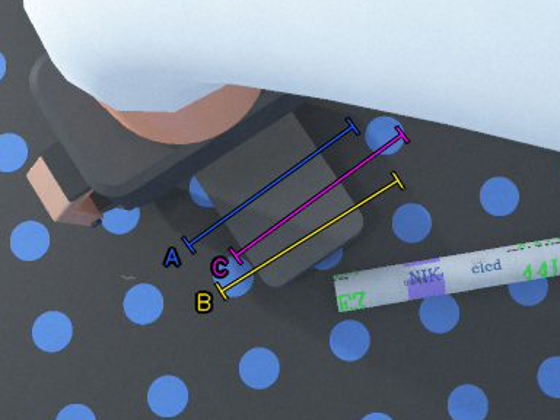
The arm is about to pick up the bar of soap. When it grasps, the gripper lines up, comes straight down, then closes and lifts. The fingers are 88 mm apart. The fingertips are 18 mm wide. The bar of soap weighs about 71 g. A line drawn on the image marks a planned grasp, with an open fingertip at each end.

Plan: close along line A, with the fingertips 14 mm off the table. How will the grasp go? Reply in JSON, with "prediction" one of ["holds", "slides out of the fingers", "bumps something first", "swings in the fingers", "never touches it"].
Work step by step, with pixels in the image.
Open fingertips: [188, 245] and [352, 126]
Way in: clear.
The fingers overlap it by 9 mm from their tips.
Width at the pads: 50 mm
Once gripped, the pads press on it head-on.
Weight: about 71 g
Center of mass: [271, 186], 0 mm horizontally from the middle of where it's gripped
The pads can hold that.
Answer: {"prediction": "holds"}
